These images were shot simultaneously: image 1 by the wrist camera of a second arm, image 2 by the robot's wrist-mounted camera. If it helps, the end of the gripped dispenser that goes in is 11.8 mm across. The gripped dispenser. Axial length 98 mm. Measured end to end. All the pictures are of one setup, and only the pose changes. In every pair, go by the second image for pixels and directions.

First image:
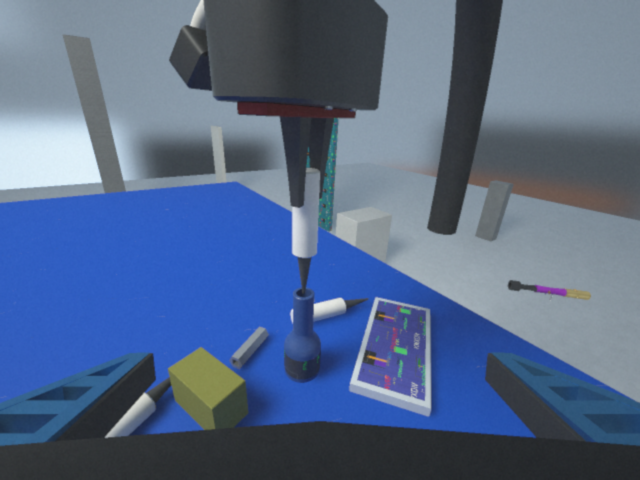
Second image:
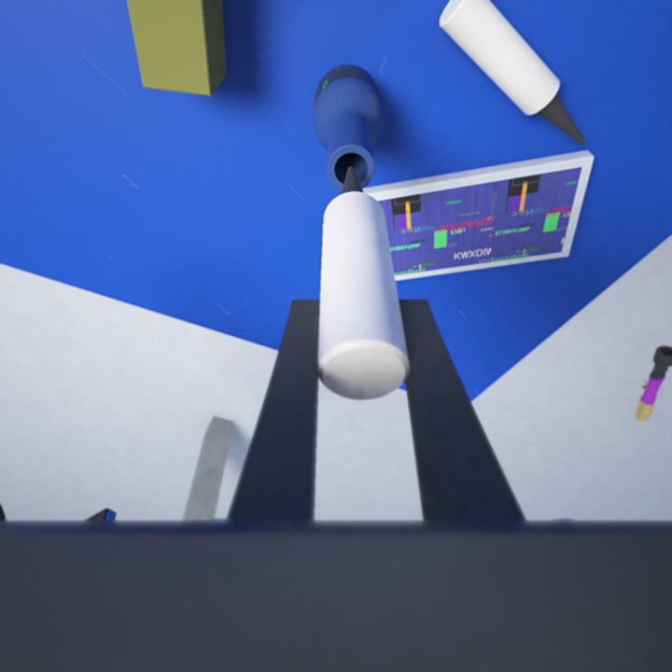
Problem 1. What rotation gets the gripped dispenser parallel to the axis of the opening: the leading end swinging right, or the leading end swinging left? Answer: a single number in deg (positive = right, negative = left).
0
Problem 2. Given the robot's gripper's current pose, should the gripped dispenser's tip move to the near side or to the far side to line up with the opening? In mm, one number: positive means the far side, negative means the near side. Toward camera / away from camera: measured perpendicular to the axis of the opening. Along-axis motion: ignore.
0.0
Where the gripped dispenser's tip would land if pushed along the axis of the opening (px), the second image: (351, 169)
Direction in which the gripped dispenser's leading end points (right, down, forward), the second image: [0.00, -0.71, 0.71]
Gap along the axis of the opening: 0.2 mm

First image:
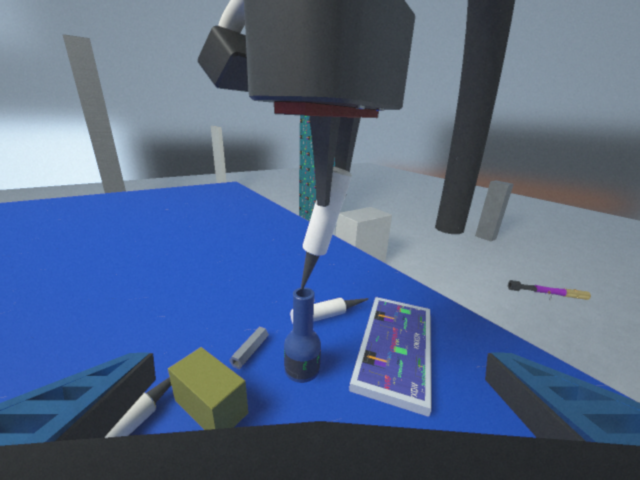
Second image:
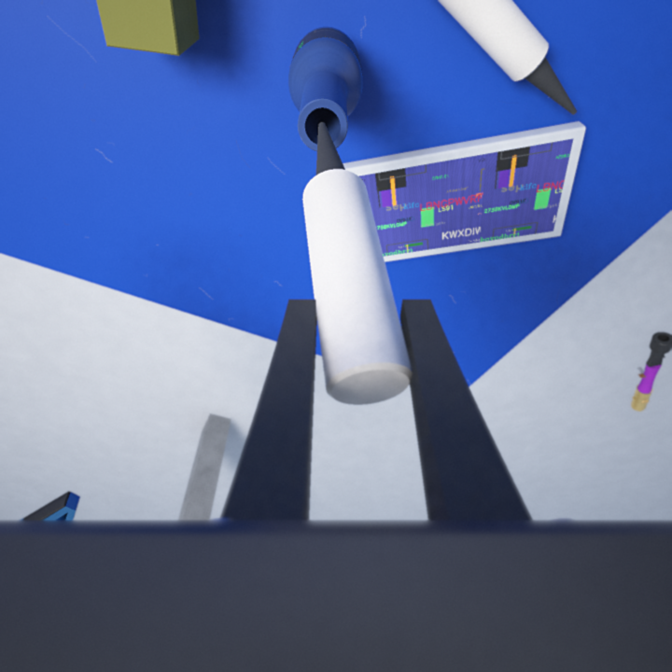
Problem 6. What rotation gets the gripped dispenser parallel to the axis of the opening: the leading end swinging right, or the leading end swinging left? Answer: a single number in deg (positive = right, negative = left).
8
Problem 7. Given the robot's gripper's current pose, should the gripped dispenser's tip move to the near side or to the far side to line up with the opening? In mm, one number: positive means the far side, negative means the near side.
1.6
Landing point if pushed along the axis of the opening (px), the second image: (322, 122)
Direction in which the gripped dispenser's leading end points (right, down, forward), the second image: [-0.12, -0.84, 0.54]
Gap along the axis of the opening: 3.7 mm

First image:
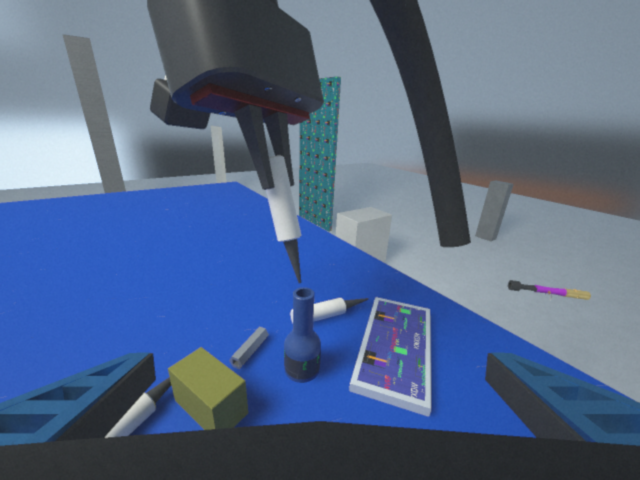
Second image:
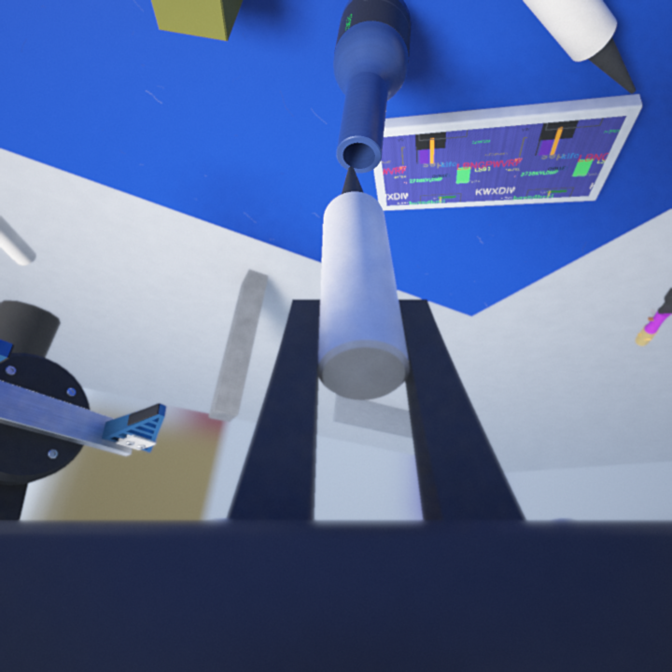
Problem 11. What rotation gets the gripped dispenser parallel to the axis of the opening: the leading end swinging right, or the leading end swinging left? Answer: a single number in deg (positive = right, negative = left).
5
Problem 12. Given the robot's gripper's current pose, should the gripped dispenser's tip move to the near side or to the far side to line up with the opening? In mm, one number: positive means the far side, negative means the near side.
2.2
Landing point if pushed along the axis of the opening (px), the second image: (353, 150)
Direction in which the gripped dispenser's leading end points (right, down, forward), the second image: [0.00, -0.71, 0.71]
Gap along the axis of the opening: 9.7 mm

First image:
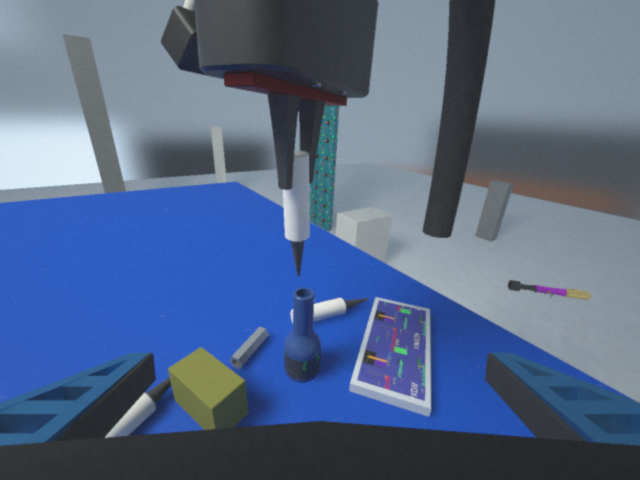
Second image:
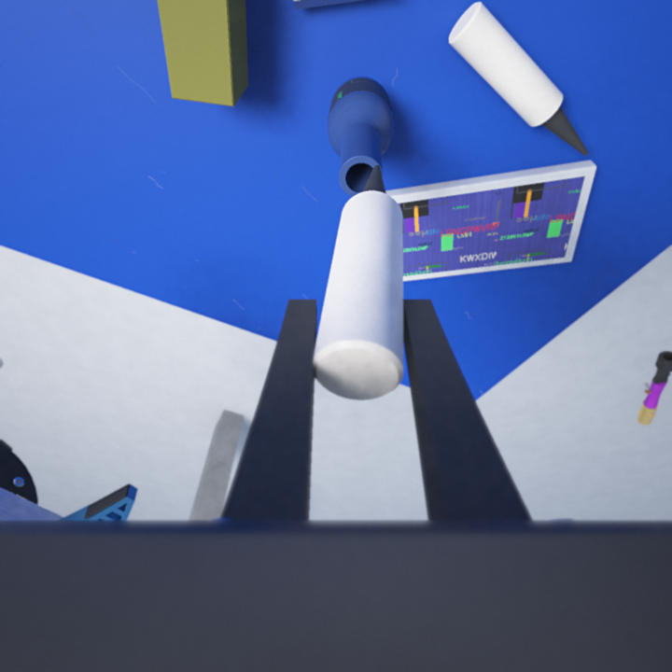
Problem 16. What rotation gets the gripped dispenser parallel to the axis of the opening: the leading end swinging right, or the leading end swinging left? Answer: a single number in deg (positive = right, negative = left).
-4
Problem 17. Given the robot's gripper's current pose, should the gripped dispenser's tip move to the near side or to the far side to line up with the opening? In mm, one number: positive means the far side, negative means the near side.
8.1
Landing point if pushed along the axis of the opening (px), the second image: (376, 156)
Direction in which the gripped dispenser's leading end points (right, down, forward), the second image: [0.11, -0.71, 0.70]
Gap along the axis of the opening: 10.7 mm

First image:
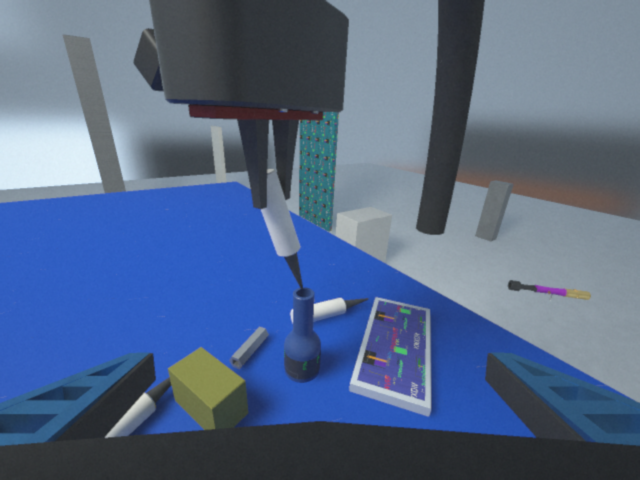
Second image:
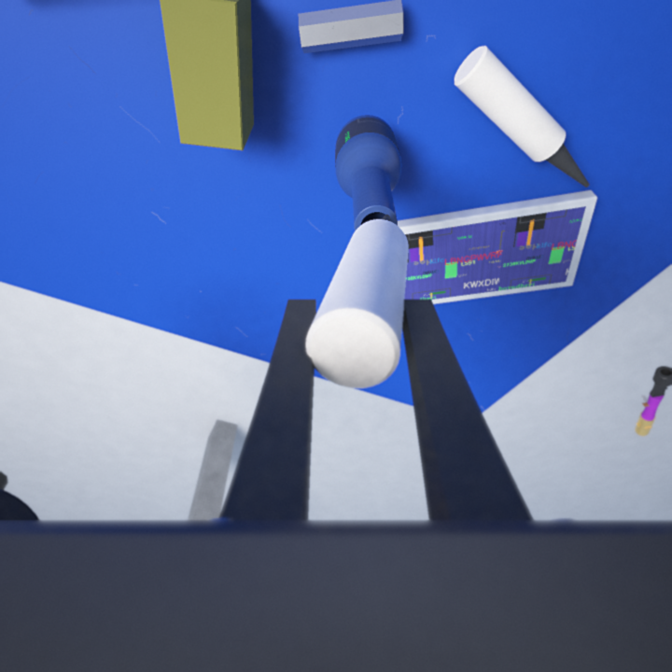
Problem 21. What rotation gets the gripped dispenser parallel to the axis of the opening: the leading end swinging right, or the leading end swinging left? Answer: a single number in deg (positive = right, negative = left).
-7
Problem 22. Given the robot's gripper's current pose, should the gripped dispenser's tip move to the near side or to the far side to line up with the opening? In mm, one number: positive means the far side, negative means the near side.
3.4
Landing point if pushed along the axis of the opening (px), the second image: (386, 216)
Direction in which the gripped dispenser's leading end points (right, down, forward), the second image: [0.17, -0.51, 0.84]
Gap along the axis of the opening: 0.9 mm
